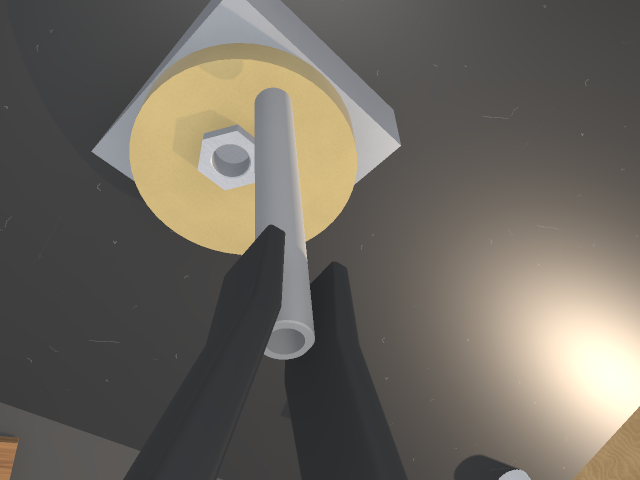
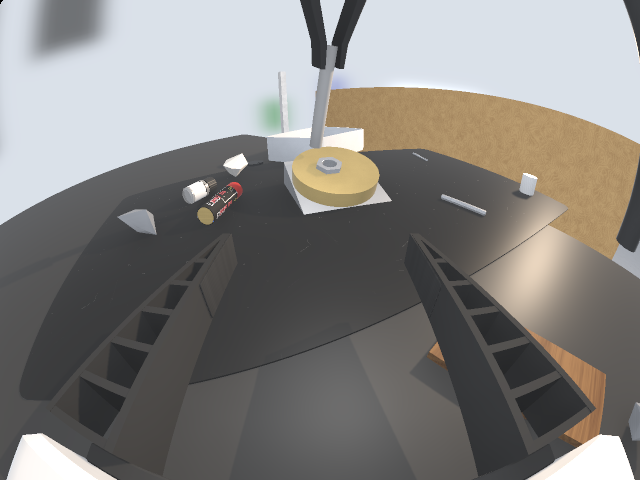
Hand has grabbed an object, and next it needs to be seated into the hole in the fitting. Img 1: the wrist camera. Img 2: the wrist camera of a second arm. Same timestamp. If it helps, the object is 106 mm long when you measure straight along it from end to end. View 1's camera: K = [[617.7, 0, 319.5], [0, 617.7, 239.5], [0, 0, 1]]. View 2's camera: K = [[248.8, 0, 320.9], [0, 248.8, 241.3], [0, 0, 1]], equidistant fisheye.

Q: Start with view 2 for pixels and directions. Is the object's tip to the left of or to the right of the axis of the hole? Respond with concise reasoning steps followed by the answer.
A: Tip at (315, 145), hole at (329, 163)
Gap along the axis ≈ 4.4 mm
Pushed straight in, it lands at (315, 149)
Its miss has a component of 15.2 px to the left
Scale that way ≈ 0.98 px/mm
Offset = 15.2 / 0.98 = 15.5 mm
Final answer: Left

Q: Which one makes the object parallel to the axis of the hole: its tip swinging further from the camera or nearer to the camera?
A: Further

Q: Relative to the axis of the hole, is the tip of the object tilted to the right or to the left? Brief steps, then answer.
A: Tip at (315, 145)
50 mm back along its center line: (322, 101)
If it were straight, that would be at (318, 101)
The difference has a component of 3.0 px to the right
At about 1.05 px/mm, that's 3.0 / 1.05 = 2.9 mm
Its rear end leans asin(2.9 / 50) = 3° that way, so its tip points to the left
Final answer: Left

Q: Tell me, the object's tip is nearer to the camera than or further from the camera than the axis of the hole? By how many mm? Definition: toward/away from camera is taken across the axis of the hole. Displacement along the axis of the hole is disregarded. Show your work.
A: View 2: tip at (315, 145), hole at (329, 163)
View 1: tip at (273, 104), hole at (230, 161)
Let g be the gap along the axis, d the offset away from view 2's camera, and s the offset to the right in view 2
s ≈ -15.5 mm
In view 2 it looks 17.0 mm out along the axis: 0.86 g + 0.52 d + 0.02 s = 17.0
In view 1 it looks -21.8 mm out along the axis: 0.52 g - 0.52 d + 0.68 s = -21.8
Solving: g = 4.4 mm, d = 26.0 mm
Final answer: Further, 26.0 mm

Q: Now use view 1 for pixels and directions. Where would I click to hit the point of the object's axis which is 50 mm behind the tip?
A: (277, 189)

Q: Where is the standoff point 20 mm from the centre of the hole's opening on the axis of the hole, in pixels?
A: (226, 191)

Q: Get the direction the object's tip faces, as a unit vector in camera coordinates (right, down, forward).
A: [-0.08, -0.65, 0.76]

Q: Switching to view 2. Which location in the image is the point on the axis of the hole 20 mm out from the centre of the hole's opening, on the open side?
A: (331, 145)

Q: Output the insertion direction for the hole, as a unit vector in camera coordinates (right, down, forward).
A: [-0.07, 0.65, 0.76]

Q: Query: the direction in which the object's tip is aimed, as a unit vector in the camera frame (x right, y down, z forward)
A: [-0.13, 0.66, 0.74]

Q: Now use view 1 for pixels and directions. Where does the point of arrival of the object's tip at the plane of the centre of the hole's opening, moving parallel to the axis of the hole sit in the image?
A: (273, 99)
